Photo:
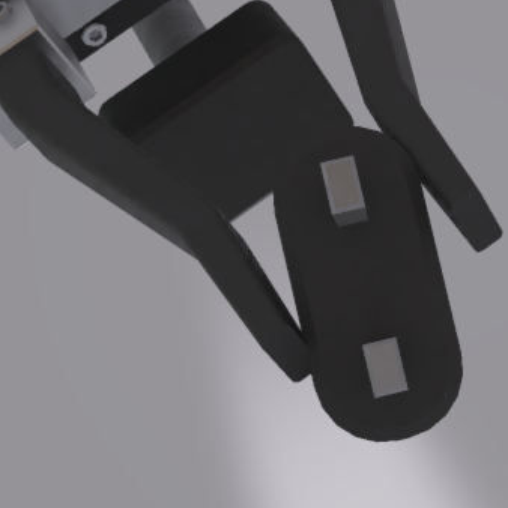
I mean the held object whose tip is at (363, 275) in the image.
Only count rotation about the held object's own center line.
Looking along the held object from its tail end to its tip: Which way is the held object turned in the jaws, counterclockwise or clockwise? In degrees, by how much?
Counterclockwise, 22 degrees

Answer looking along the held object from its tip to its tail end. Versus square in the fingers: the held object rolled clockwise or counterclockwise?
Clockwise

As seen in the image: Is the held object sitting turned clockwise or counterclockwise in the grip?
Clockwise

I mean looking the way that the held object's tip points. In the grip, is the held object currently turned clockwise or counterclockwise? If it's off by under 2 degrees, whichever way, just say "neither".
Counterclockwise
